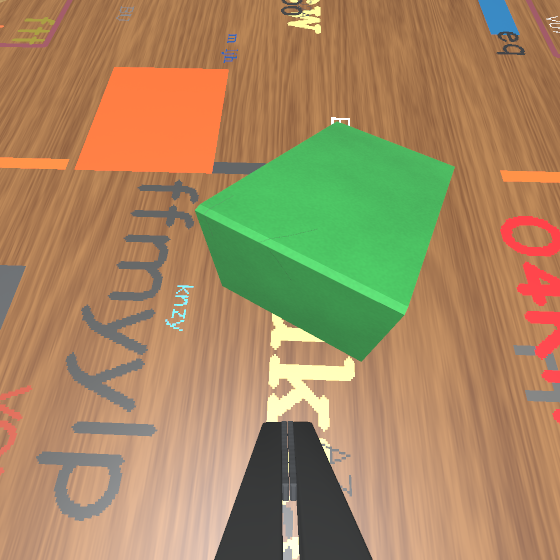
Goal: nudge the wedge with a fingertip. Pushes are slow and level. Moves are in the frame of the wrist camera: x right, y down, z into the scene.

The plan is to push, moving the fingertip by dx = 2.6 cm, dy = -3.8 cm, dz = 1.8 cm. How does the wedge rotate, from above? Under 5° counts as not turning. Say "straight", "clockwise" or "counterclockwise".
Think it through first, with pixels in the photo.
The push goes from (287, 427) to (372, 277).
In the photo, it goes mostly up.
The center of mass is at (337, 226). Projected to the push's height, it's at (334, 235).
The push's line passes right of the center of mass.
Pushing up, right of the center of mass, turns it counterclockwise.
Answer: counterclockwise
